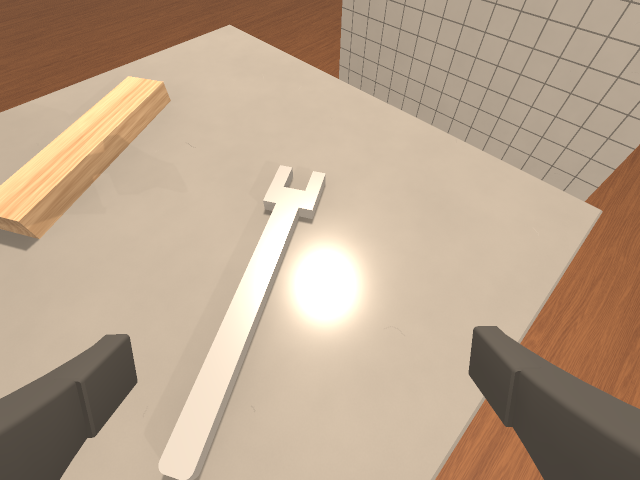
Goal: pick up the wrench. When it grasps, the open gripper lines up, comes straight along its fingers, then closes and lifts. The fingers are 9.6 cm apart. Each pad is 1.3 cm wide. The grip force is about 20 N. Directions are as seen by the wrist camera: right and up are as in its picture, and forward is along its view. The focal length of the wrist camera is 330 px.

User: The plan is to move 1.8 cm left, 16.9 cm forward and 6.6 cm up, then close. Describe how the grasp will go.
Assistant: It slips out of the fingers as they lift.
